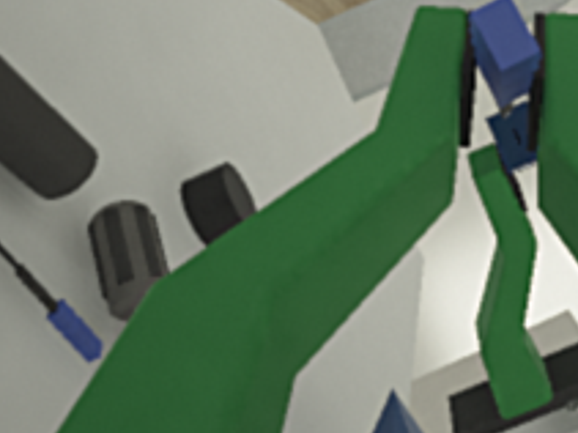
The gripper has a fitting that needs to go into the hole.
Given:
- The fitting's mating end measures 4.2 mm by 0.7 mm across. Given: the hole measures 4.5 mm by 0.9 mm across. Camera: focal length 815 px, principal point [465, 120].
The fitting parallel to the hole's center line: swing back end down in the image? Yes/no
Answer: Yes
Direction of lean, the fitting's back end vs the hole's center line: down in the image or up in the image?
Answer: Up
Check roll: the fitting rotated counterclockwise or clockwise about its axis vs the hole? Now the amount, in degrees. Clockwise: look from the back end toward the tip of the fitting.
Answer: Can't tell exactly from this view: probably between 7.0 deg clockwise and 28.0 deg counterclockwise. A closer look or another angle would help.
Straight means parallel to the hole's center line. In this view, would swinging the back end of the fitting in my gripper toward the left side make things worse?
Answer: No
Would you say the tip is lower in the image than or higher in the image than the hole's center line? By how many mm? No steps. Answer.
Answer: Higher, 3.8 mm
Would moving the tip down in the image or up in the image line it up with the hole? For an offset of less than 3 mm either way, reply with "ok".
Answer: Down
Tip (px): [500, 110]
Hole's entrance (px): [517, 136]
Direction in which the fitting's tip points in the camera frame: [0.03, 0.13, 0.99]
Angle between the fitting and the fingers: 49.0 deg
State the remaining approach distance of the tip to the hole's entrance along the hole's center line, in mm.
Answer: Can't tell exactly when looking along the axis: probably 29 to 49 mm. A side view would help.
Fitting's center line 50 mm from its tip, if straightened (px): [473, 81]
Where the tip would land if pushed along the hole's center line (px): [510, 120]
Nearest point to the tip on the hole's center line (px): [508, 129]
